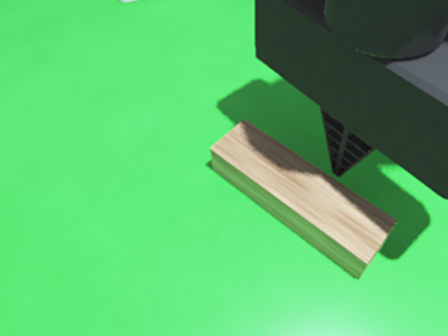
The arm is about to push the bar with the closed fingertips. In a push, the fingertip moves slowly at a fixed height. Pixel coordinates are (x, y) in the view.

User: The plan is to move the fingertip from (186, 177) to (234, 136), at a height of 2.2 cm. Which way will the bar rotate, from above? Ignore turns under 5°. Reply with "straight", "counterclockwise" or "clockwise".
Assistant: clockwise
